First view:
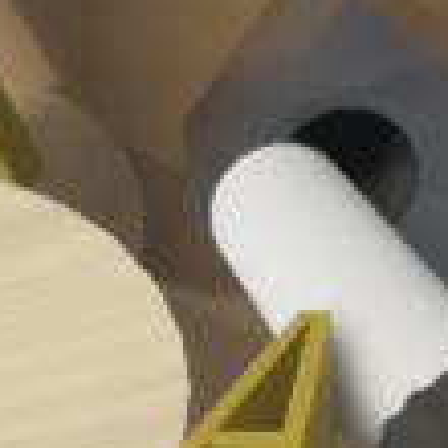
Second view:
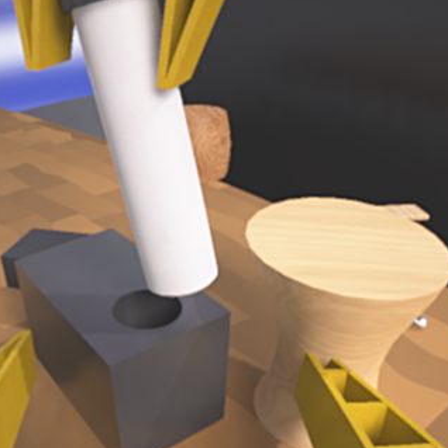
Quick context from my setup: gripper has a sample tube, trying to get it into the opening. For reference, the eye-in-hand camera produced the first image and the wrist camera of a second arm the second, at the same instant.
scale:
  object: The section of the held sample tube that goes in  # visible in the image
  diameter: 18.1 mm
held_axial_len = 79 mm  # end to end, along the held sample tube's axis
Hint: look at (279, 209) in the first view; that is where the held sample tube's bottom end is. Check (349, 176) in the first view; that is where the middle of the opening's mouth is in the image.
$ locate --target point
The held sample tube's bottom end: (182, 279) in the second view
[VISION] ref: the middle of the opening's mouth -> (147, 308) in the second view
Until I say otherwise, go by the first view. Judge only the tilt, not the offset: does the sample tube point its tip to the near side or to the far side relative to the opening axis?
Near side
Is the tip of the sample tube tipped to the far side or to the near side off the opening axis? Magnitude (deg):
2° to the near side
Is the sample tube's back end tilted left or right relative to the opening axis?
Right
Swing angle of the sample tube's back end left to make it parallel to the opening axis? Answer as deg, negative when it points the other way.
11
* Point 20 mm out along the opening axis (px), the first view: (365, 230)
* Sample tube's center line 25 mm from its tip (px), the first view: (336, 283)
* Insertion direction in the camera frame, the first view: [-0.19, -0.47, 0.86]
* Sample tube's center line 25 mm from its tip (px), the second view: (160, 188)
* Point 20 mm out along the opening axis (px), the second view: (143, 243)
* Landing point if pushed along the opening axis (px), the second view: (183, 313)
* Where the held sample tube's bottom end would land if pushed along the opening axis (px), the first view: (274, 181)
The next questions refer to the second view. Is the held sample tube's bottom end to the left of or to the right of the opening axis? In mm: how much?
9.7 mm right
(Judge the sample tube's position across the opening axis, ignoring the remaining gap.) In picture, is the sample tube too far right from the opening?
Yes
